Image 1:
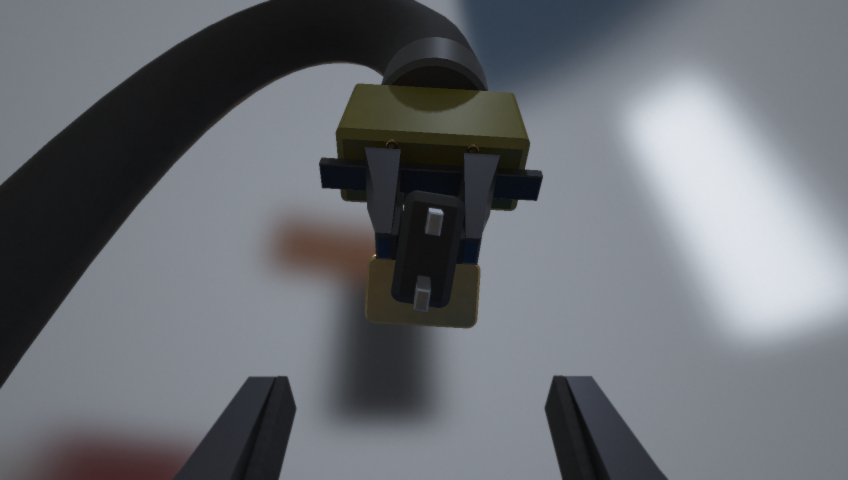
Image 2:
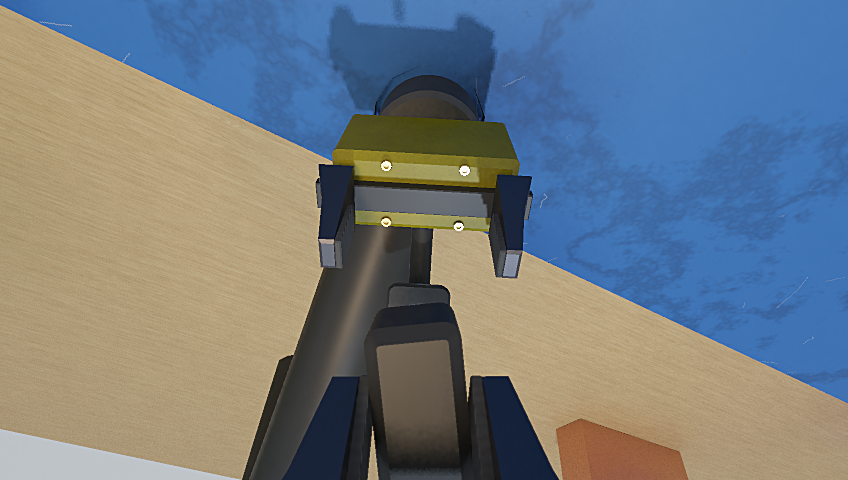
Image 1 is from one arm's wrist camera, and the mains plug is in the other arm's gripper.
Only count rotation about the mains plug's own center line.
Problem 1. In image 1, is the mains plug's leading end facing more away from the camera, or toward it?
toward

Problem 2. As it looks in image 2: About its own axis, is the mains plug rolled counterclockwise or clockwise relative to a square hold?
counterclockwise
